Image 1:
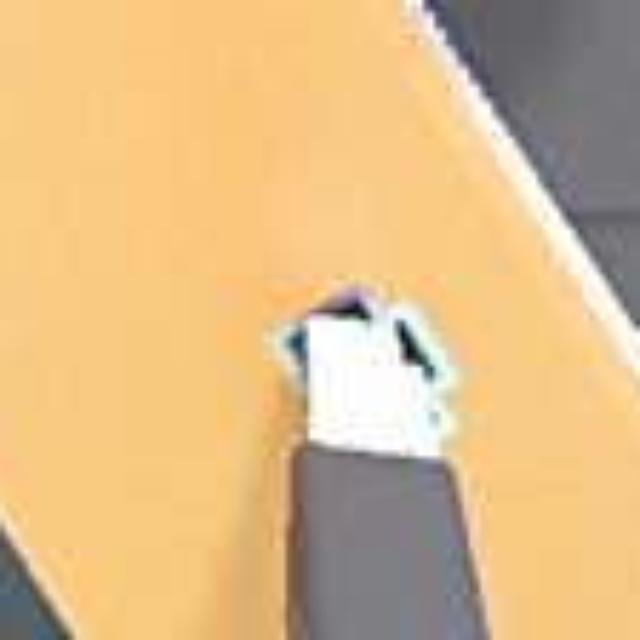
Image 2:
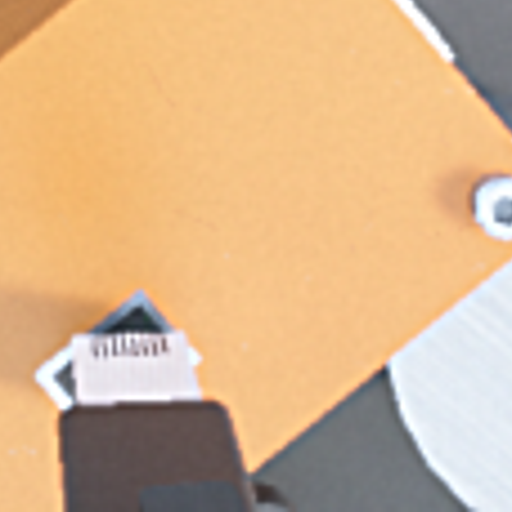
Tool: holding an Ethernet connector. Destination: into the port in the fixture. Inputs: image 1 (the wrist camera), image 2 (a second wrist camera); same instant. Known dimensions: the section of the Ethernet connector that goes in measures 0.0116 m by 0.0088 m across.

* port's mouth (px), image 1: [361, 381]
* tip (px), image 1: [348, 388]
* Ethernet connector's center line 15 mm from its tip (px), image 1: [369, 543]
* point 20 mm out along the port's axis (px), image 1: [415, 581]
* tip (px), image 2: [130, 367]
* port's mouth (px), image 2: [117, 366]
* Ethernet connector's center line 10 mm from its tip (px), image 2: [142, 429]
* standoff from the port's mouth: 2.4 mm
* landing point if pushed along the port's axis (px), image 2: [126, 351]
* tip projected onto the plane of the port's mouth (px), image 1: [342, 367]

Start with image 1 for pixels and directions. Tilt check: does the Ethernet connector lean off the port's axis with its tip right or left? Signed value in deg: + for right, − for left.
5

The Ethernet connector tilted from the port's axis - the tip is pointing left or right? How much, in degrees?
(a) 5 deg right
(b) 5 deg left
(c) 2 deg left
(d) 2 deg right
a

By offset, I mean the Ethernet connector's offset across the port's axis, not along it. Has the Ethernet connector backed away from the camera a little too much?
No

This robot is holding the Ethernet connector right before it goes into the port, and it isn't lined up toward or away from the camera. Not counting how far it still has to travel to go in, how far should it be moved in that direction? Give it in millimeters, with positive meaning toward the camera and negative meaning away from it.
-1.5 mm

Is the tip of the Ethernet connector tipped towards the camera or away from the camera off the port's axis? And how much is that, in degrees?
2 deg towards

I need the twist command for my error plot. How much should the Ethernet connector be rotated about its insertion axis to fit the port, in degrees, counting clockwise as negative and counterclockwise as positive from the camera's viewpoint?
34°

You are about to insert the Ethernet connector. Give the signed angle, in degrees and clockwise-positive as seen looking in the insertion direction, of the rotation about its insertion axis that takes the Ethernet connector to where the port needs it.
-34°
